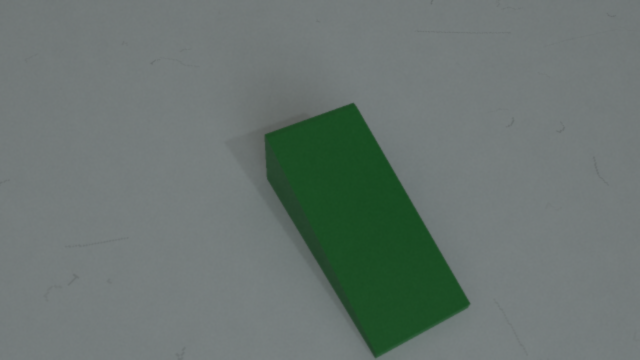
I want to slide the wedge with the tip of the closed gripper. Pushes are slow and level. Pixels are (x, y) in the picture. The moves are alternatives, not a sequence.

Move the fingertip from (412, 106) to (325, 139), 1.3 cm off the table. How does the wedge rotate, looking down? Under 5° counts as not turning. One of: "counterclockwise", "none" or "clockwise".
counterclockwise

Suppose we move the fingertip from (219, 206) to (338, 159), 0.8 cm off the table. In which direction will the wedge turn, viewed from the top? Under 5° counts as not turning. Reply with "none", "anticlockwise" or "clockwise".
clockwise

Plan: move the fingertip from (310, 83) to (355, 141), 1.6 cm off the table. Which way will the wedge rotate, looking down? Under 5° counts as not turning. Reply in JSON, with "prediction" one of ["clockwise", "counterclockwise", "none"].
{"prediction": "clockwise"}

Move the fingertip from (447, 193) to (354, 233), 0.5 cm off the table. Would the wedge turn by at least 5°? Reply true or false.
true

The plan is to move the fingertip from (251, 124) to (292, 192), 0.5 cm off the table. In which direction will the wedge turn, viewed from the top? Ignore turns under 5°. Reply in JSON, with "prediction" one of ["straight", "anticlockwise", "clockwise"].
{"prediction": "anticlockwise"}

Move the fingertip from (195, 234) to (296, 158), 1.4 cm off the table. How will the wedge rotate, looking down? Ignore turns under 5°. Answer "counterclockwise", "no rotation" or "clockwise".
clockwise

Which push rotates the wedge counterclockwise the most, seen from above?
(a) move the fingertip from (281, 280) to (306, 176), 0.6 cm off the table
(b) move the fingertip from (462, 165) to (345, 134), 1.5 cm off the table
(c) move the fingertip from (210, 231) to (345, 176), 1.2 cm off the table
(b)
